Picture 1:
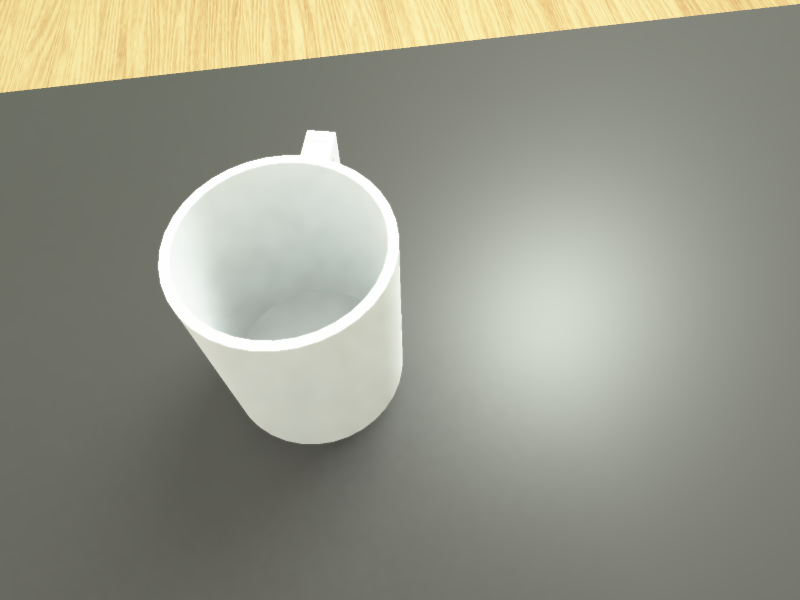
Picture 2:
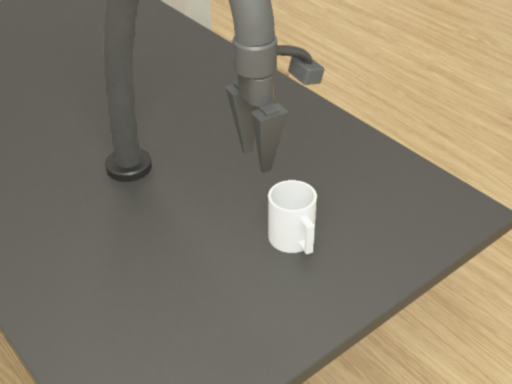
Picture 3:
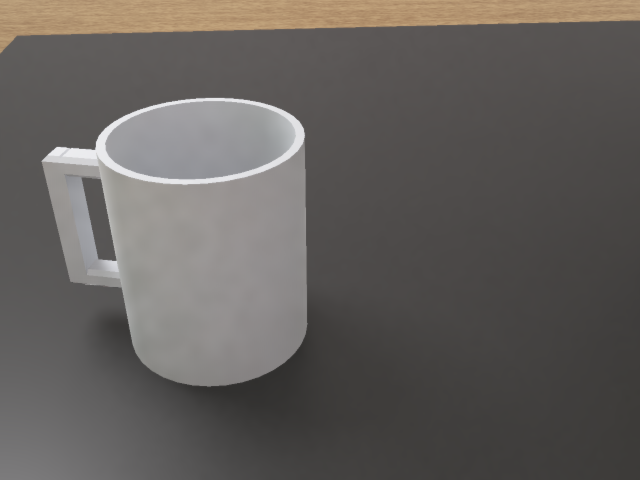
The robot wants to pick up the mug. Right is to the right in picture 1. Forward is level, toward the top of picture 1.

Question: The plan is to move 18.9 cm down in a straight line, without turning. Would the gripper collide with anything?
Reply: No.
